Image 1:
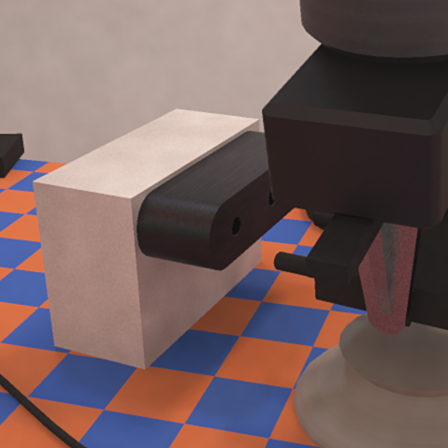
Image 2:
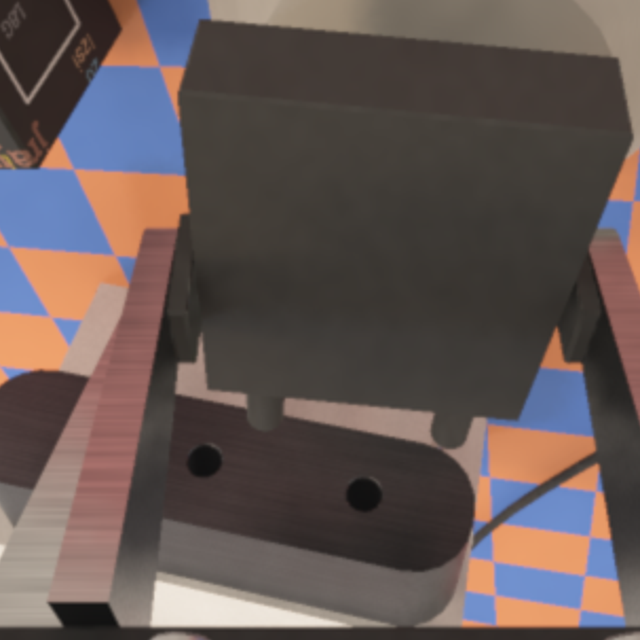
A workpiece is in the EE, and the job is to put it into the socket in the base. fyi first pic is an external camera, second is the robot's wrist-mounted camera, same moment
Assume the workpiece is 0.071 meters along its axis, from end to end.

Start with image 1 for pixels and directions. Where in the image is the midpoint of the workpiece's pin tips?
(297, 237)
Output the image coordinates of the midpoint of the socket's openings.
(255, 211)
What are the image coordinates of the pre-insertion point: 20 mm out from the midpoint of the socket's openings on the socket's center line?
(309, 220)
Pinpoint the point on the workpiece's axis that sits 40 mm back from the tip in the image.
(416, 262)
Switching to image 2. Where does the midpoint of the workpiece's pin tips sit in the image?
(356, 424)
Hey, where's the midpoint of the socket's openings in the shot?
(283, 476)
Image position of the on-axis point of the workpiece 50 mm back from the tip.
(387, 212)
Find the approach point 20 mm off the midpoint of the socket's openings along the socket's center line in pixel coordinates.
(278, 418)
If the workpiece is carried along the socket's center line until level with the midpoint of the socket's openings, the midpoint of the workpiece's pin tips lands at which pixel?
(354, 484)
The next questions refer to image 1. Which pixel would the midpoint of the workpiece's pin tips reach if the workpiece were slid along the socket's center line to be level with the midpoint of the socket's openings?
(239, 227)
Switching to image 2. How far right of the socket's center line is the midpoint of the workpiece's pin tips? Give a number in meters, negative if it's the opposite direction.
0.012
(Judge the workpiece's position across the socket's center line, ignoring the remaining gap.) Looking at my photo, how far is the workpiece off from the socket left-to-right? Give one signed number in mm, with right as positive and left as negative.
+12 mm
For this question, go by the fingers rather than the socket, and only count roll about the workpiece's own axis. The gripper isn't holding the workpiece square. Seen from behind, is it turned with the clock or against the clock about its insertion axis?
It's turned with the clock.
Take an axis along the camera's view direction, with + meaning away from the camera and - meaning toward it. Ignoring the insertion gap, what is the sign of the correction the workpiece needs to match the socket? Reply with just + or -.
+
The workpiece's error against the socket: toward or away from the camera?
Toward
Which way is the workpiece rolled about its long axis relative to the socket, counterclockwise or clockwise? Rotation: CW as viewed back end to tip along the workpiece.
Counterclockwise
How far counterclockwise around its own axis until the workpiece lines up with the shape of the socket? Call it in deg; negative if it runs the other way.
-8
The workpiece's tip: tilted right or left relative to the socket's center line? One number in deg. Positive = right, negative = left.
-3
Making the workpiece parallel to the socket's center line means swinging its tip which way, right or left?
Right
